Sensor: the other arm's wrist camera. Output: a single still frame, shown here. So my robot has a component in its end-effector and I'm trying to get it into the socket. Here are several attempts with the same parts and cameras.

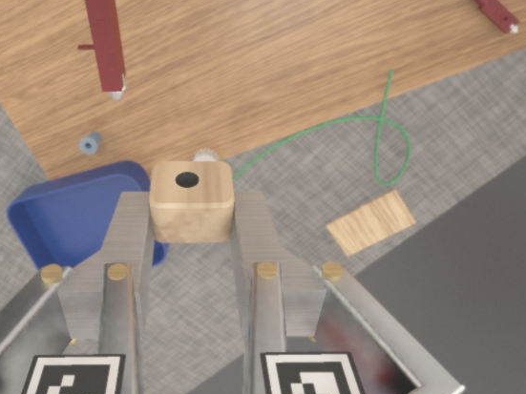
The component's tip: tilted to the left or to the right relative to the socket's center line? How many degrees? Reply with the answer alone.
1° right
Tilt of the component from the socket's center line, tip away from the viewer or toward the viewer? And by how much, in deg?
1° toward
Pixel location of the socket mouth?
[187, 179]
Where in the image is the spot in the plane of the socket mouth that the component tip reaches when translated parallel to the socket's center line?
[121, 127]
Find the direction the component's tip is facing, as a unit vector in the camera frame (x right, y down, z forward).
[0.02, 0.73, 0.68]

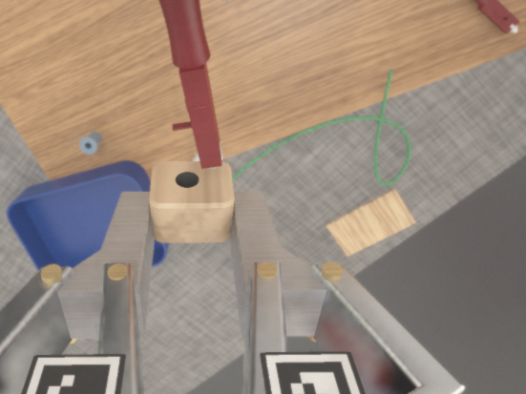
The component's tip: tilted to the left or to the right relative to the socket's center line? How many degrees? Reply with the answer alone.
10° right
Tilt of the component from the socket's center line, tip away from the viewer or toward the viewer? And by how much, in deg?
5° away
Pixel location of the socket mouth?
[187, 179]
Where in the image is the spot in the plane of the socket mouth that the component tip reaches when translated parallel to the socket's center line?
[213, 169]
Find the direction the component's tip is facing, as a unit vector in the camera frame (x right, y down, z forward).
[0.17, 0.66, 0.73]

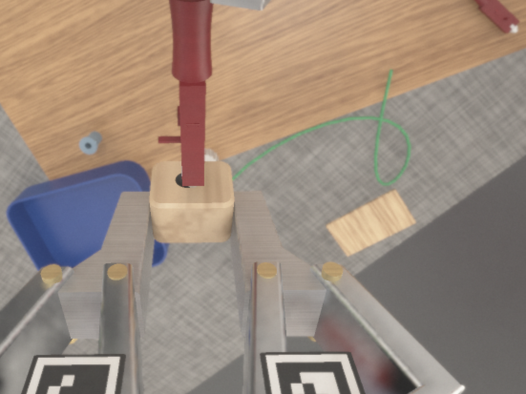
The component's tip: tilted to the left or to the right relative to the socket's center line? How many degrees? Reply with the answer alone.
0°
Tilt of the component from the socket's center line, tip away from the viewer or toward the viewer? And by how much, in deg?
4° away
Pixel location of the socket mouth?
[187, 179]
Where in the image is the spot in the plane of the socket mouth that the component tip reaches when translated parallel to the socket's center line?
[192, 186]
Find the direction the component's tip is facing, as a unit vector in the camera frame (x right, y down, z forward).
[0.00, 0.68, 0.73]

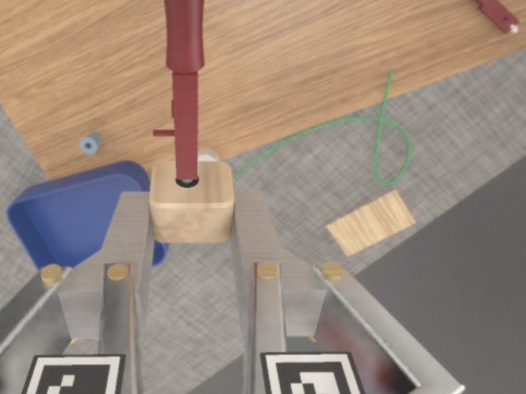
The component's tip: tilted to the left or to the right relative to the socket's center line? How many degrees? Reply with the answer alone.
0°
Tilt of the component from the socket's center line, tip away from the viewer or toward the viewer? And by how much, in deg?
0°
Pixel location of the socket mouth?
[187, 179]
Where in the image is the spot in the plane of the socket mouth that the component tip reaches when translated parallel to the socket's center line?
[187, 179]
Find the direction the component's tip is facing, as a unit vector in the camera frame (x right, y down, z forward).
[0.00, 0.73, 0.69]

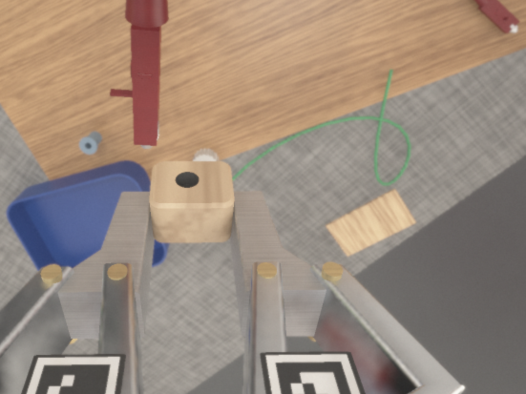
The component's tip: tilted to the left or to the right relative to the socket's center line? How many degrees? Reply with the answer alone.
5° left
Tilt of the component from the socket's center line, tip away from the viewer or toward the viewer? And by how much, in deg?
5° away
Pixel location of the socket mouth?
[187, 179]
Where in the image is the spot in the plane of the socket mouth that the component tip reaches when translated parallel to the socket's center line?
[150, 177]
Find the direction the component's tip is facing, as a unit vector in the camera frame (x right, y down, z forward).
[-0.09, 0.66, 0.74]

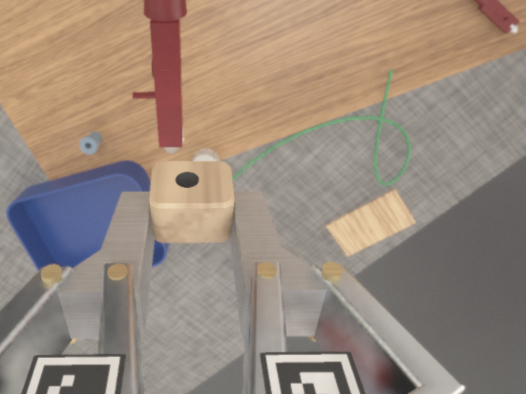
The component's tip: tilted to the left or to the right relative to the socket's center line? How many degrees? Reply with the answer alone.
0°
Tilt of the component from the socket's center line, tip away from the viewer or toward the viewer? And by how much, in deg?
0°
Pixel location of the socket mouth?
[187, 179]
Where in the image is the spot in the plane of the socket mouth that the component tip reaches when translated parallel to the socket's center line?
[173, 182]
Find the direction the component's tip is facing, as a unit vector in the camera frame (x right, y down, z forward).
[0.00, 0.73, 0.69]

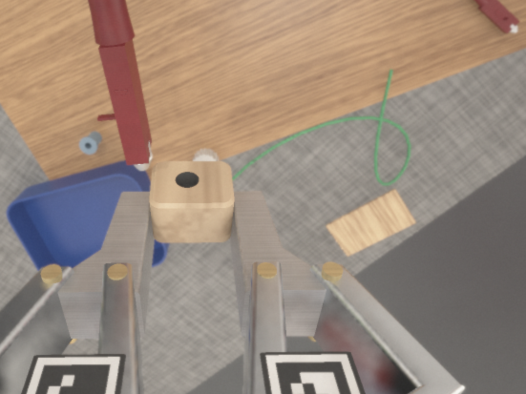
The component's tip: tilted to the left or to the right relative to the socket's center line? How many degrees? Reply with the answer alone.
5° right
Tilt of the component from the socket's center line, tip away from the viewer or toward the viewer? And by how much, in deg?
6° toward
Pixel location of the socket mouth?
[187, 179]
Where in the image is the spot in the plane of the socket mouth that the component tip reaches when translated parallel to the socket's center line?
[144, 181]
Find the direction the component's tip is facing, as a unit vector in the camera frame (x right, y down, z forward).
[0.10, 0.78, 0.62]

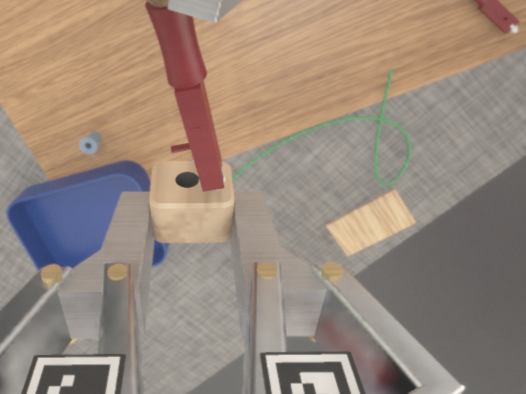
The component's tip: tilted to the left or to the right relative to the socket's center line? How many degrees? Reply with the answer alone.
12° right
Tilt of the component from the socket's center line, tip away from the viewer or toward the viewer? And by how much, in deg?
2° away
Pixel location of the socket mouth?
[187, 179]
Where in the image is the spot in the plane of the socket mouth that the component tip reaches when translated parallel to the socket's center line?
[215, 189]
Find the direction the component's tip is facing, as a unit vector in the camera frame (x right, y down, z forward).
[0.21, 0.69, 0.70]
